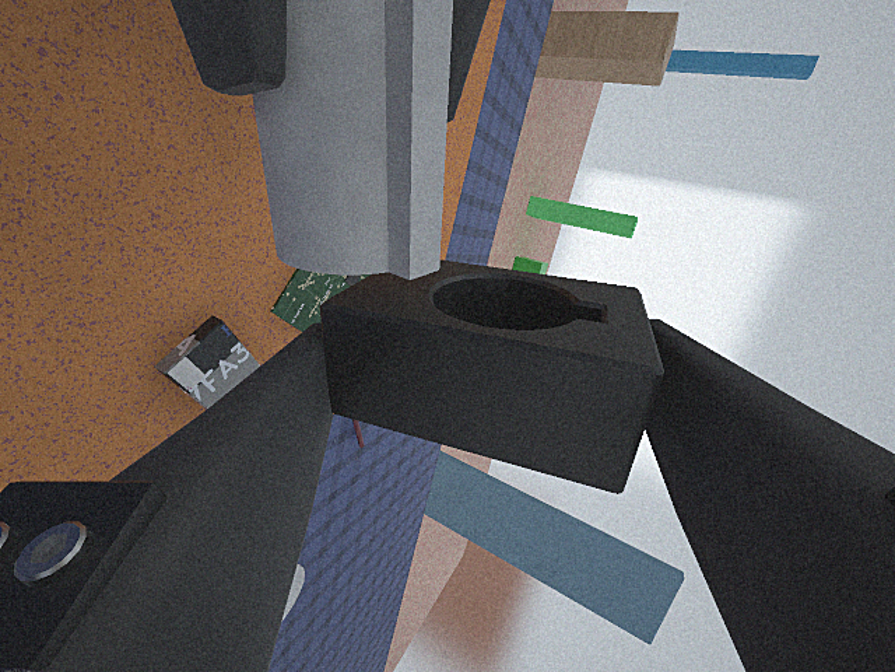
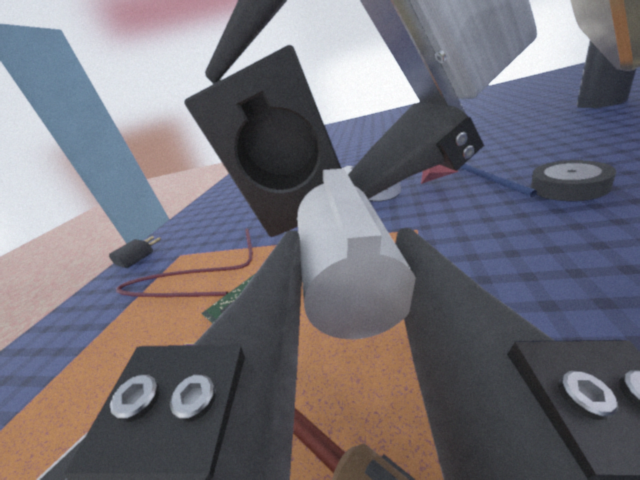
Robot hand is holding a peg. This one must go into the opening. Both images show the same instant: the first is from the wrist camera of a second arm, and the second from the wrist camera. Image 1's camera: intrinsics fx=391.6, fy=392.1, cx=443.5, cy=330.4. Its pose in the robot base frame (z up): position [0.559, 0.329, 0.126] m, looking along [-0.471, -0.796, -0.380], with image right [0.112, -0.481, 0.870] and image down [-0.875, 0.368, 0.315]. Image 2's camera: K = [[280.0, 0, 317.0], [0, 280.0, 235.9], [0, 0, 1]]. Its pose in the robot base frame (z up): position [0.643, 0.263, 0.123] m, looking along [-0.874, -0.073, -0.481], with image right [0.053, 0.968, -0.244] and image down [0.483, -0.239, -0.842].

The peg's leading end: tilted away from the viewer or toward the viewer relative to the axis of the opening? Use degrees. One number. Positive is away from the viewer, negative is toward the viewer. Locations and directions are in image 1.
+2
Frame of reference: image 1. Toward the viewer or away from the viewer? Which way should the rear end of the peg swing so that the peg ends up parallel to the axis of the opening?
away
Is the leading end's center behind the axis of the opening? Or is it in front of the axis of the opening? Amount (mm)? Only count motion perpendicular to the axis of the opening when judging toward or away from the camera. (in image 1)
1.0 mm behind
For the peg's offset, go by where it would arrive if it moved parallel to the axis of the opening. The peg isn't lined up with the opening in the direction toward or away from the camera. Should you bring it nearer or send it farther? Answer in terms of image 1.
Nearer
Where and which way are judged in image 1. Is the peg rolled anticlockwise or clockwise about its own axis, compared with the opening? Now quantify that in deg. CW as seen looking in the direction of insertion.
21° clockwise
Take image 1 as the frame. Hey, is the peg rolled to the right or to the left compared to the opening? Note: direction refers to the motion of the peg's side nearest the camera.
left
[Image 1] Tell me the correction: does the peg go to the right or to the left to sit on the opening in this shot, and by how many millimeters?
To the right, 34.3 millimeters
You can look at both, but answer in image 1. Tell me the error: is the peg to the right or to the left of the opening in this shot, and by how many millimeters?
To the left, 34.3 millimeters
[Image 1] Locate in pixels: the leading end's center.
[354, 249]
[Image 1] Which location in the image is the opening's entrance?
[503, 296]
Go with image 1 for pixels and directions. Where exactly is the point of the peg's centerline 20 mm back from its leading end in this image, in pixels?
[349, 150]
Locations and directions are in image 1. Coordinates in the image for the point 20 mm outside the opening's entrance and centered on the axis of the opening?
[514, 208]
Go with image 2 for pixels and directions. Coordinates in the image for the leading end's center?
[334, 216]
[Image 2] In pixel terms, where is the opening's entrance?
[278, 153]
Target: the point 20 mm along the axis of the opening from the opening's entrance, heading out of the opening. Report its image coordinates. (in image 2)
[275, 170]
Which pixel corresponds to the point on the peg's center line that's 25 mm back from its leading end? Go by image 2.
[344, 248]
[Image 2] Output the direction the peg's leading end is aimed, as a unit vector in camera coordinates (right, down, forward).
[-0.09, -0.52, 0.85]
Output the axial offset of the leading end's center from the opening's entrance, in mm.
9.7
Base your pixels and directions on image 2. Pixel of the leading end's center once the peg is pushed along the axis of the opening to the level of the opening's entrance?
[331, 206]
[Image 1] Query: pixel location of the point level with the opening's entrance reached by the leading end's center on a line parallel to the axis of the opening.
[357, 290]
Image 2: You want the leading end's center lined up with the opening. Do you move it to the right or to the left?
left
